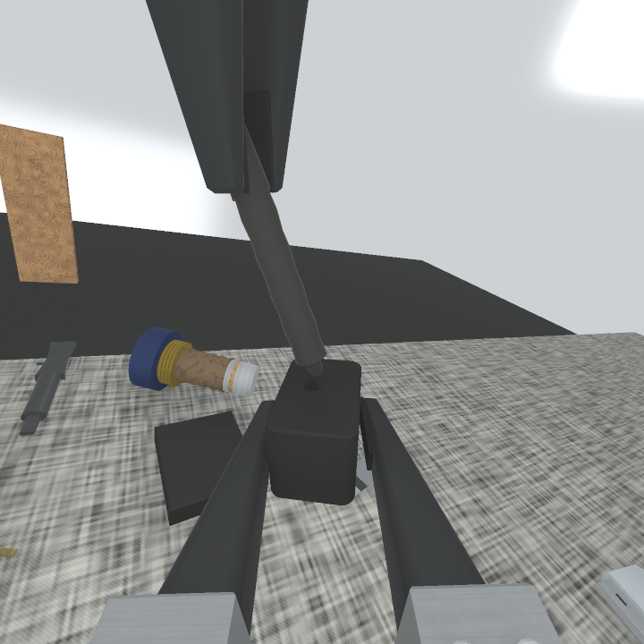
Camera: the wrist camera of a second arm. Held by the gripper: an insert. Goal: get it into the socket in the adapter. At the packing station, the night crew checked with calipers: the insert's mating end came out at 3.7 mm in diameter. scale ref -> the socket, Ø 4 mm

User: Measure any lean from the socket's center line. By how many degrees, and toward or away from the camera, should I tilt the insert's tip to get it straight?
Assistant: 5 degrees, away from the camera.

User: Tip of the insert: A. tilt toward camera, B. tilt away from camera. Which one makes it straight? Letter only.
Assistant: B

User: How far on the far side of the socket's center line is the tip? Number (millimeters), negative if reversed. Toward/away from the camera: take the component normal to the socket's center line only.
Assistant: 3.1

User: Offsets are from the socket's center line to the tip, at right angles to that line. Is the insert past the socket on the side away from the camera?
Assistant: Yes

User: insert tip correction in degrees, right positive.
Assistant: -18

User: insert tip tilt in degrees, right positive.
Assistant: 18
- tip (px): [317, 374]
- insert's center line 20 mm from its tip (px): [290, 299]
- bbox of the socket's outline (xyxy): [303, 381, 319, 391]
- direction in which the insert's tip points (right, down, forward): [0.31, 0.90, 0.31]
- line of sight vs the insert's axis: 64 degrees
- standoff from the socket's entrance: 1.6 mm
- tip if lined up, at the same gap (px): [311, 381]
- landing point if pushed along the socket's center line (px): [317, 379]
